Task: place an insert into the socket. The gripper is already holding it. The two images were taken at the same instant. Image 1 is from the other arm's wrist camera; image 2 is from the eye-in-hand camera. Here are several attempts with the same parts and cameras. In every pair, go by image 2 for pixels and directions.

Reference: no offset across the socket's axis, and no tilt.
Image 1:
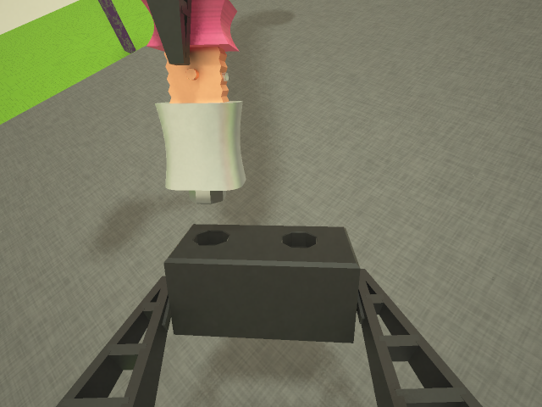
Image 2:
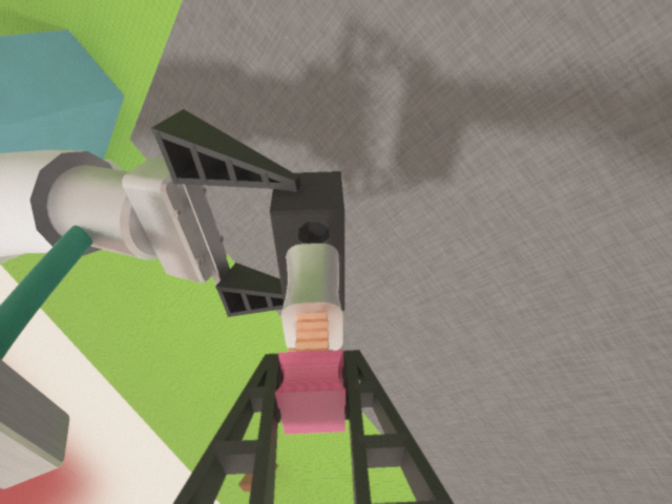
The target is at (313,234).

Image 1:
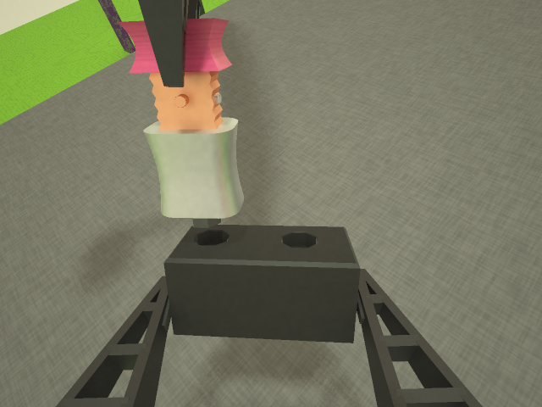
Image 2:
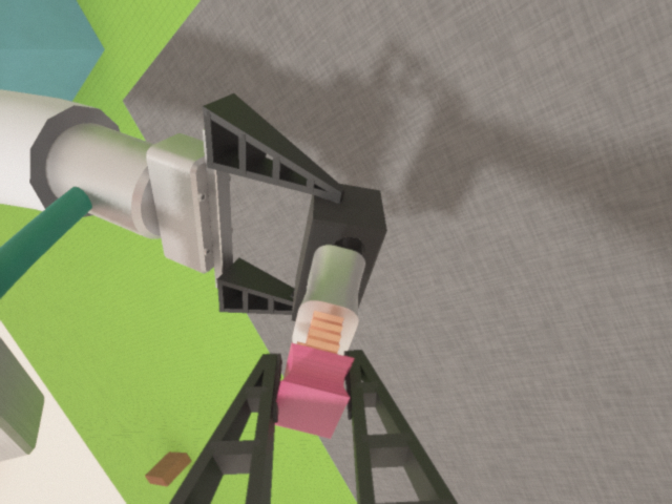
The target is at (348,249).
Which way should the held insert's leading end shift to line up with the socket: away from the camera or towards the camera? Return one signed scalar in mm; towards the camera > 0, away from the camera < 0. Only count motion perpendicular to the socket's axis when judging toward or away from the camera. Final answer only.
-1.2
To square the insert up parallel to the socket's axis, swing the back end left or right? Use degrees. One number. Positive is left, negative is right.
-8
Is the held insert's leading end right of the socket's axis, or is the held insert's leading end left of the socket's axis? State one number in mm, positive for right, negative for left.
-4.9
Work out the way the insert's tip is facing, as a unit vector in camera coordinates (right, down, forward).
[0.14, -0.62, 0.77]
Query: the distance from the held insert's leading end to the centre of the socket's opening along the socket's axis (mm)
9.8 mm

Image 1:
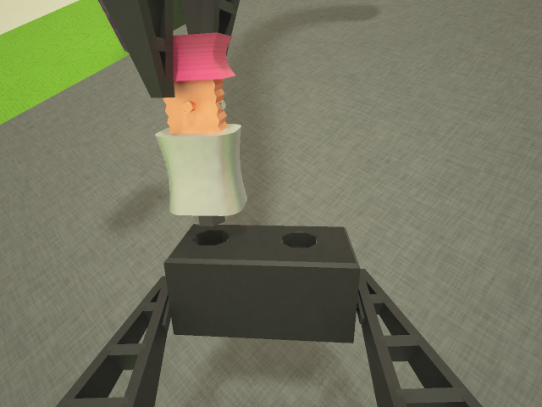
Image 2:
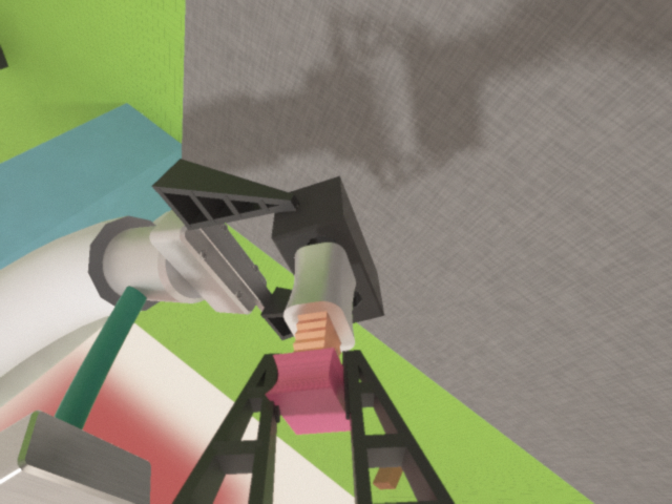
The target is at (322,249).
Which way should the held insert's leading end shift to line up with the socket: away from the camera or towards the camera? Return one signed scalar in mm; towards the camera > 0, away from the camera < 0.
-0.6
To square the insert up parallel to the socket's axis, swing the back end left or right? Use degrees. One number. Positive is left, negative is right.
-5
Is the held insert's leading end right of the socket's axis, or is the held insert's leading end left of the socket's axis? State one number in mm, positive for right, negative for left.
1.9
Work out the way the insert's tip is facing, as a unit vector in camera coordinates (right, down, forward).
[0.05, -0.65, 0.75]
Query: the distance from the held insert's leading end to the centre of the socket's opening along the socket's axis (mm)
7.0 mm

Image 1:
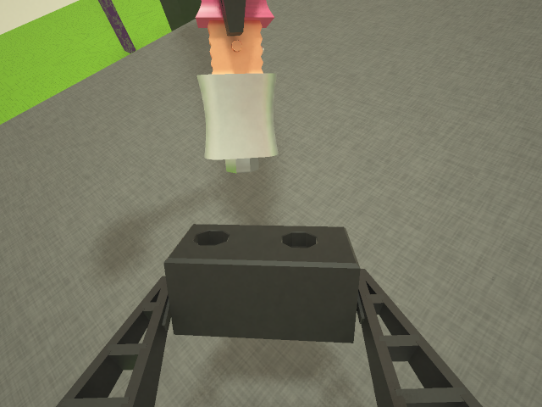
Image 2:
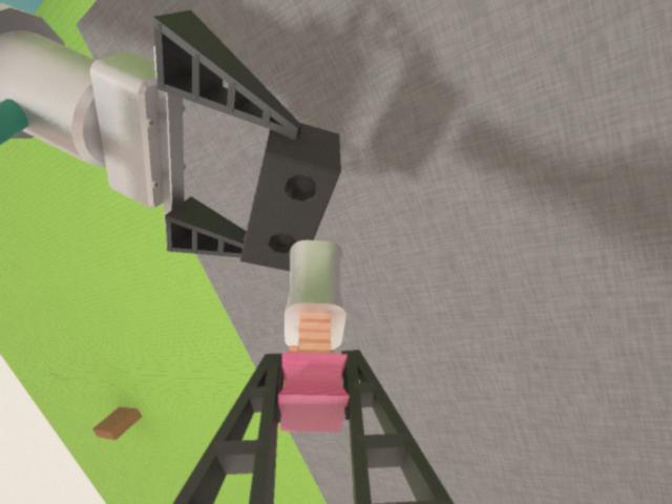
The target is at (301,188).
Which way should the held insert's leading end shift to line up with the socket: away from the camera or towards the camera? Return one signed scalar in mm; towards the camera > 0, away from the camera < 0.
13.6
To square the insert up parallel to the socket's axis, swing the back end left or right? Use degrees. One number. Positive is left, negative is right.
0
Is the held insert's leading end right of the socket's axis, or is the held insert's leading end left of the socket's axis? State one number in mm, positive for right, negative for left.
7.3
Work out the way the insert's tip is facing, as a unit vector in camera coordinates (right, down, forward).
[-0.01, -0.70, 0.72]
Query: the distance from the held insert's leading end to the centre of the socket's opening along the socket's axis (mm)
24.8 mm

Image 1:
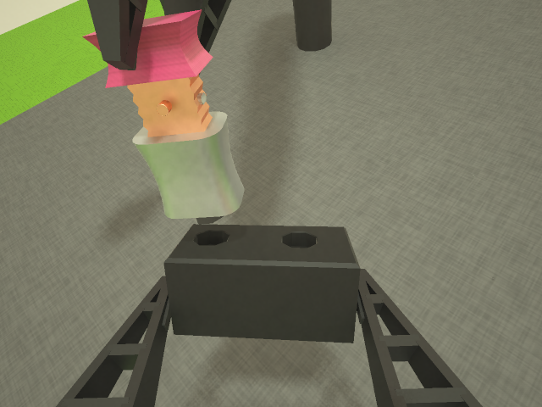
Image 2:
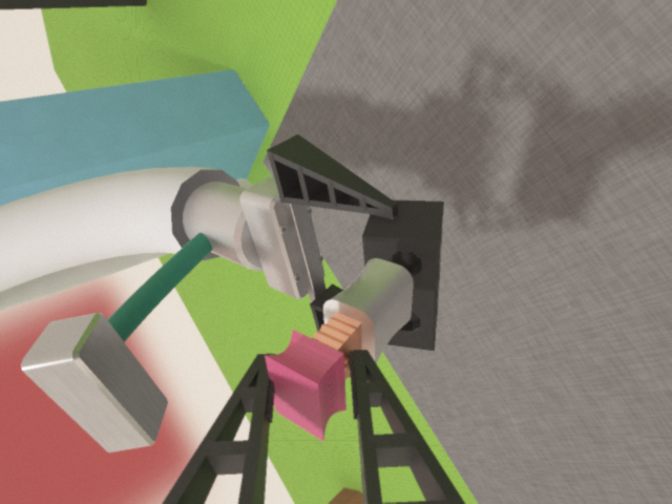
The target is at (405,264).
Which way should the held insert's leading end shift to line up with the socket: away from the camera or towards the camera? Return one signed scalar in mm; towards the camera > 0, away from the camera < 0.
1.2
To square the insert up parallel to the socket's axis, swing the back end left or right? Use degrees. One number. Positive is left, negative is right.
-19
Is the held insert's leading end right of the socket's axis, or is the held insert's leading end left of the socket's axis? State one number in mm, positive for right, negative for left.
-2.4
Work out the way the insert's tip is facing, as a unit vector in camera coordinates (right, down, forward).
[0.56, -0.45, 0.69]
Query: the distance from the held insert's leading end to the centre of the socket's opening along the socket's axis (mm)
11.2 mm

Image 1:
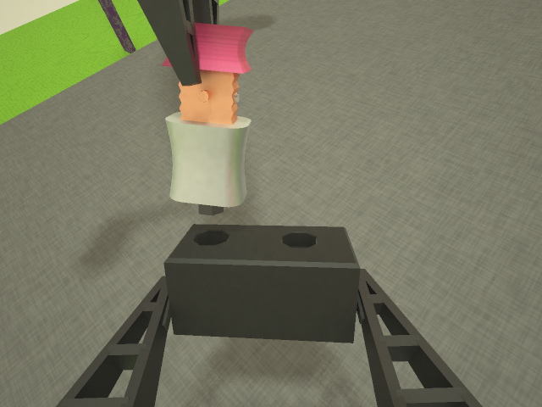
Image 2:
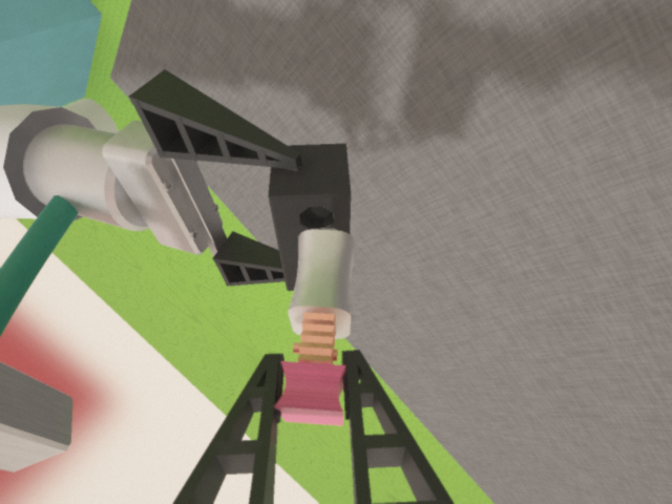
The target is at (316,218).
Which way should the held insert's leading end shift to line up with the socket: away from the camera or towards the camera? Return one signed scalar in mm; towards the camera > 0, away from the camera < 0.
-1.1
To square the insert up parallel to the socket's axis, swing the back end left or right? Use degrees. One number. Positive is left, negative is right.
-6
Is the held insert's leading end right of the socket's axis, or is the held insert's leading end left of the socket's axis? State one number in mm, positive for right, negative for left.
4.3
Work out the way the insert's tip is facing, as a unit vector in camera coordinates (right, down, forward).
[0.07, -0.84, 0.54]
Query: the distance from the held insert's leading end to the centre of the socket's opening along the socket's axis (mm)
10.7 mm
